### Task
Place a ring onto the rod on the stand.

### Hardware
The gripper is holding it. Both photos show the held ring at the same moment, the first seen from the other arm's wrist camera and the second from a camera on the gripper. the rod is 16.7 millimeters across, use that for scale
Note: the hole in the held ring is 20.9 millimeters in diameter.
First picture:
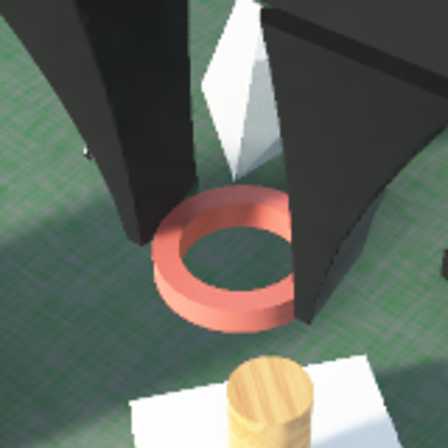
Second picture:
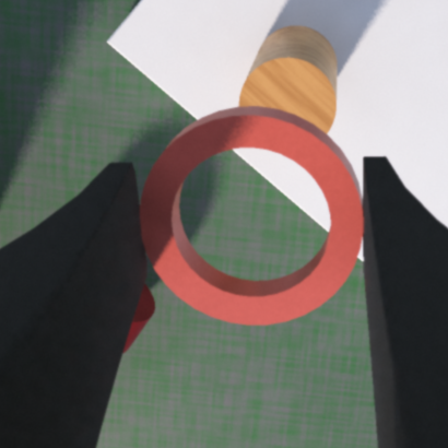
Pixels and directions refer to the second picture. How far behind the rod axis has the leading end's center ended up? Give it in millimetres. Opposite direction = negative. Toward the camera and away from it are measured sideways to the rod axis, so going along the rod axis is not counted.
6.3

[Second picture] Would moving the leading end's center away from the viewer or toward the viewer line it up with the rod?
toward

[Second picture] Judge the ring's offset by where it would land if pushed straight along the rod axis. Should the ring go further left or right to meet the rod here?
right

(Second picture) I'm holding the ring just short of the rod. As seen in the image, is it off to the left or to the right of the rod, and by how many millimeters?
To the left, 1.1 mm
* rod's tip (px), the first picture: (270, 389)
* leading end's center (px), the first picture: (242, 269)
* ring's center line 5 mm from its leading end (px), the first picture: (241, 246)
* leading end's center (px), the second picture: (255, 210)
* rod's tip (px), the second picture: (287, 106)
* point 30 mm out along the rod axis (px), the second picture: (275, 160)
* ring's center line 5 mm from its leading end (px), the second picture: (251, 224)
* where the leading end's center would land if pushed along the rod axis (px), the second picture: (273, 139)
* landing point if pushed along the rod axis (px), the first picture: (242, 404)

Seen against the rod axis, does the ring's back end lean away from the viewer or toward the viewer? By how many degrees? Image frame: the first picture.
away, 1°
